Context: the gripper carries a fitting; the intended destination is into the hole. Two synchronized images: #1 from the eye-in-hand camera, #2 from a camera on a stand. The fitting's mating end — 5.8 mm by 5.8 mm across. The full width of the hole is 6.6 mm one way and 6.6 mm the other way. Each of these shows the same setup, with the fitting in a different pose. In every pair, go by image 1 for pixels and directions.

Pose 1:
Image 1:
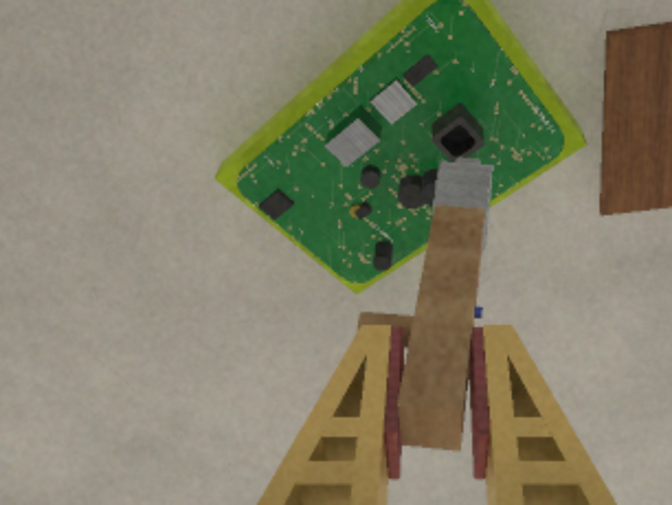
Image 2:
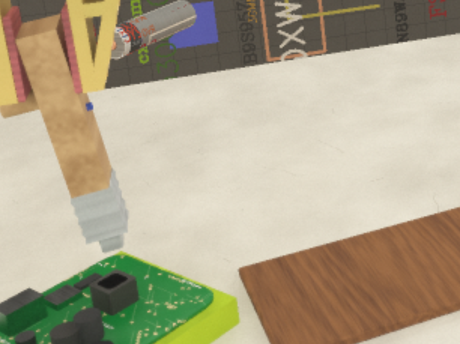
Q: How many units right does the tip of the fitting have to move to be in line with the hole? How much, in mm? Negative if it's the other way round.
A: -1.9

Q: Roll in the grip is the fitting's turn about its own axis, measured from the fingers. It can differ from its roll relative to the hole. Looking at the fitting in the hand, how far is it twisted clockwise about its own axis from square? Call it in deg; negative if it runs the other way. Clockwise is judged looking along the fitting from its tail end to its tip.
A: -0.3

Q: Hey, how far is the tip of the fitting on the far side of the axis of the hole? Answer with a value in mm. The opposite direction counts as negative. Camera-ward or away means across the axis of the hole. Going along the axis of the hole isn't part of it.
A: 0.6
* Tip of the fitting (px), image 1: (468, 168)
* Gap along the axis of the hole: 10.8 mm

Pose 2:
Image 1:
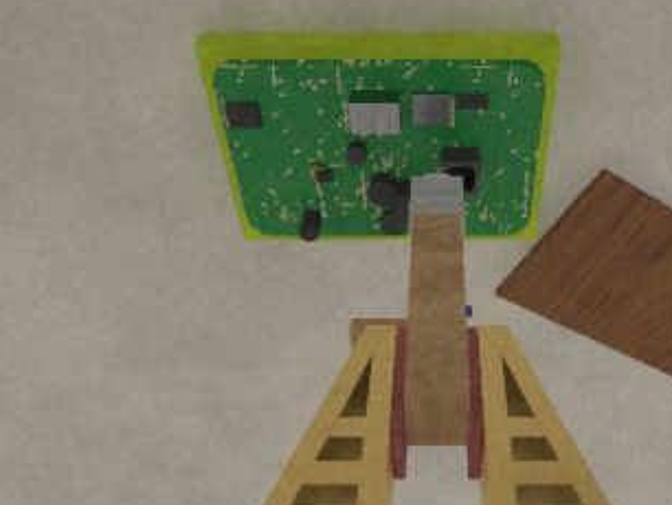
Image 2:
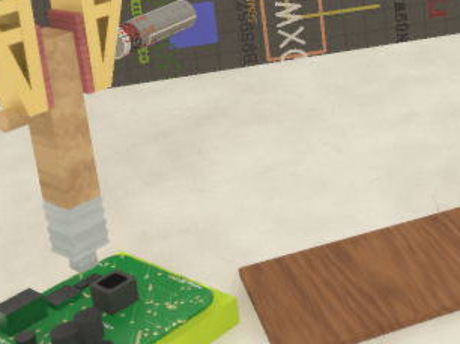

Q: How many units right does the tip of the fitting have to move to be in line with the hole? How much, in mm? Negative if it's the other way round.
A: 5.5

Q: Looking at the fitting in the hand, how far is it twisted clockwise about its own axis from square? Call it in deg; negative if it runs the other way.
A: 0.0

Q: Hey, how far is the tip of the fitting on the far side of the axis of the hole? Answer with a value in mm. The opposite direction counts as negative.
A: -3.2
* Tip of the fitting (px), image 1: (437, 183)
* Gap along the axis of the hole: 6.7 mm

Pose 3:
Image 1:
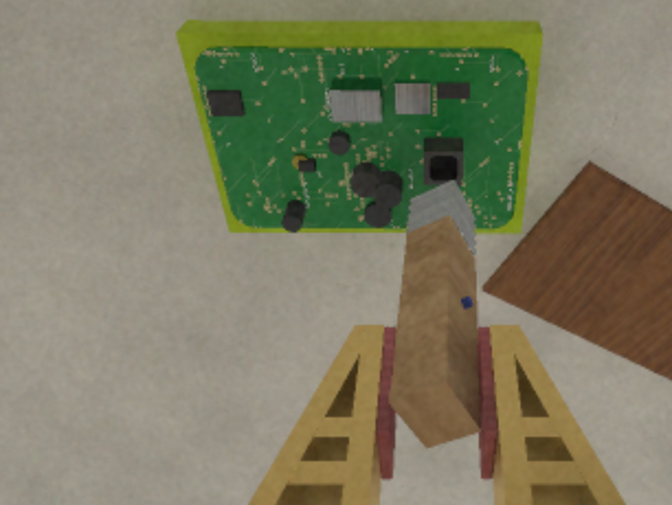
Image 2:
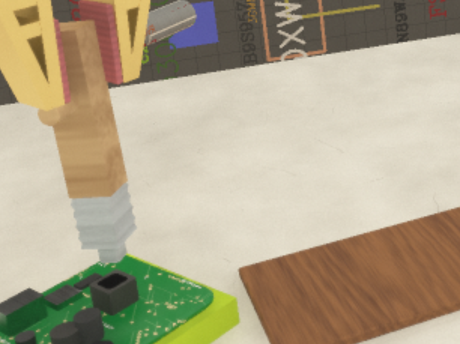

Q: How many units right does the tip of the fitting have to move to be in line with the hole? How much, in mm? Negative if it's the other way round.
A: 0.0

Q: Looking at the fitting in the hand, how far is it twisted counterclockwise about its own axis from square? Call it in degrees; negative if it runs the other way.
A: 27.5

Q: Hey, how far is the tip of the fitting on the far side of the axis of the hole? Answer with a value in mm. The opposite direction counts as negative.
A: 2.5
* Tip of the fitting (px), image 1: (443, 196)
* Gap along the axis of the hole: 7.8 mm

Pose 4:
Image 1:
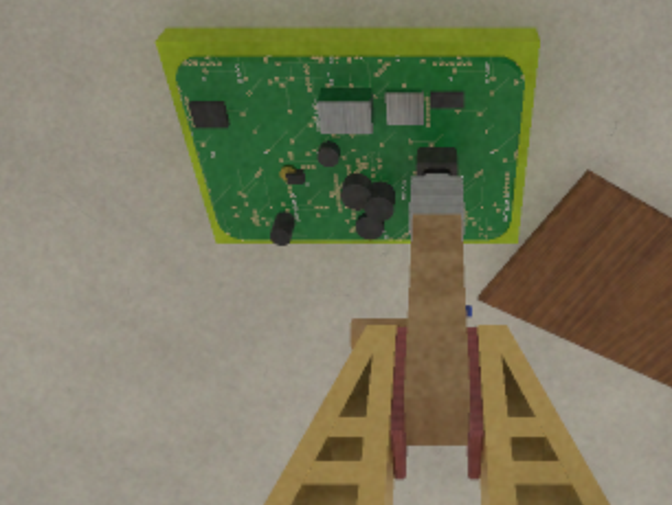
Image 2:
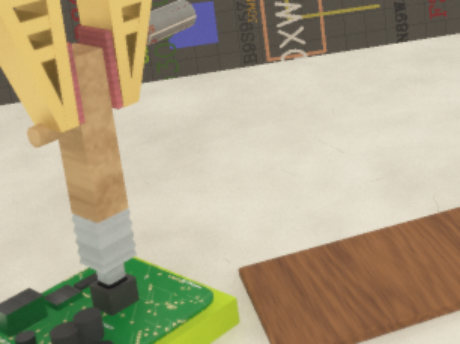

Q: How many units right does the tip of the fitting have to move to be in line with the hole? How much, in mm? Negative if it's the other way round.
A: 0.0

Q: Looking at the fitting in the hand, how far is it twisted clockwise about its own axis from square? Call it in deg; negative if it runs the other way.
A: 0.0

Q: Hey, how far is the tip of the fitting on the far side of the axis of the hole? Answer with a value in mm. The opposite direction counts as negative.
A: 0.0
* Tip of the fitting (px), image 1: (437, 183)
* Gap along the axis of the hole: 1.1 mm
